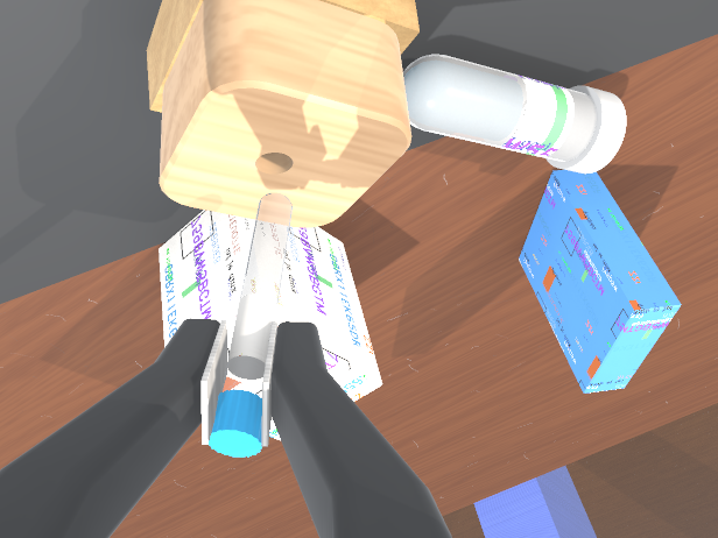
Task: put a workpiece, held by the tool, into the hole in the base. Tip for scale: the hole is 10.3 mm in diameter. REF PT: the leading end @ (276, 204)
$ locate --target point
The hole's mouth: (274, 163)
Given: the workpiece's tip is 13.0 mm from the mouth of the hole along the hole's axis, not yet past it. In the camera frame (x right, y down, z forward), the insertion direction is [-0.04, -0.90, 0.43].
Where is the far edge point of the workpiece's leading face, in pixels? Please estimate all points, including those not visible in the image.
(275, 215)
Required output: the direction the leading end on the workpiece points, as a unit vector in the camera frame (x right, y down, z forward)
[0.10, -0.75, 0.66]
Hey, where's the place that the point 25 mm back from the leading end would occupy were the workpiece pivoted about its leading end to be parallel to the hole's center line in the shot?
(279, 290)
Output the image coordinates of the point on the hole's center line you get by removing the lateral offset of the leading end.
(275, 204)
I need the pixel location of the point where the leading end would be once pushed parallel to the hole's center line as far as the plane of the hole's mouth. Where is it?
(274, 162)
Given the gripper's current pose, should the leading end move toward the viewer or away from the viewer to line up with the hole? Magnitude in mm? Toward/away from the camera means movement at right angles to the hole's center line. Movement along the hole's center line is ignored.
0.4 mm away
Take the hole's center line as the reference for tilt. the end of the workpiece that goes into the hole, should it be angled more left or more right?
left
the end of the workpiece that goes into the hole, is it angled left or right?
right
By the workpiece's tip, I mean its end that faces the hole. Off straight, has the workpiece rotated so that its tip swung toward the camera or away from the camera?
Away from the camera
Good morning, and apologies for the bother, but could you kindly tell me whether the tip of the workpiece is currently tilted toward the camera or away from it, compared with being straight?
Away
